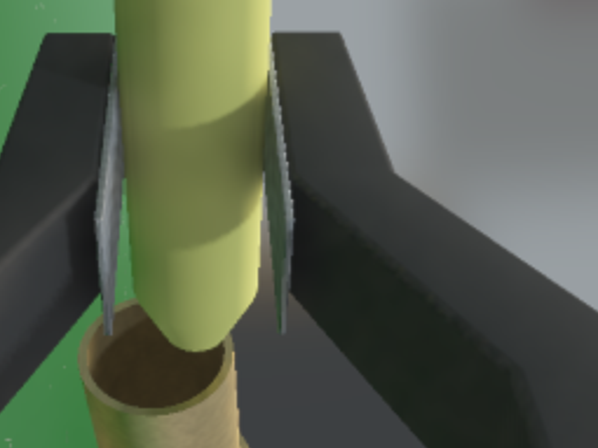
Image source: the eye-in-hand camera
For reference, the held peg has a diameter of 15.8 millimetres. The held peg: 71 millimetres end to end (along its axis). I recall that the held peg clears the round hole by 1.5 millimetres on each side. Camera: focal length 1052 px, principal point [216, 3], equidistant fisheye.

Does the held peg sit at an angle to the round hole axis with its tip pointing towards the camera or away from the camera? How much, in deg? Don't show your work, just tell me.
Away, 1 degree

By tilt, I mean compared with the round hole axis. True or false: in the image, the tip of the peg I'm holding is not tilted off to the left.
False

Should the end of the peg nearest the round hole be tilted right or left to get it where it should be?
right

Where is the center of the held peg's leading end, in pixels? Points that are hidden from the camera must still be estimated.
[195, 326]

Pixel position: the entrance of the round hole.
[155, 352]

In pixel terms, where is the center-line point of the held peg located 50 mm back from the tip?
[192, 13]

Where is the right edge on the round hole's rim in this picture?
[224, 344]

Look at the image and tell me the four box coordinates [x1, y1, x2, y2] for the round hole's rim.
[86, 301, 224, 408]

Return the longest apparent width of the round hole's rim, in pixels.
138 px

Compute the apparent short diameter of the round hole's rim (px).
107 px

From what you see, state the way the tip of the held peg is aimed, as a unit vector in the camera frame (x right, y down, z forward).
[-0.01, 0.83, 0.56]

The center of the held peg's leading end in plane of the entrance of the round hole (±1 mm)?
No

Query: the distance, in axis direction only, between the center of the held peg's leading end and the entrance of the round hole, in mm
5.4 mm

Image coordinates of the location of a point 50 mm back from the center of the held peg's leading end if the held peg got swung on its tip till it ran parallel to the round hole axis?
[165, 10]

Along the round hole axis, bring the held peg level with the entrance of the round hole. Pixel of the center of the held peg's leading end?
[198, 351]
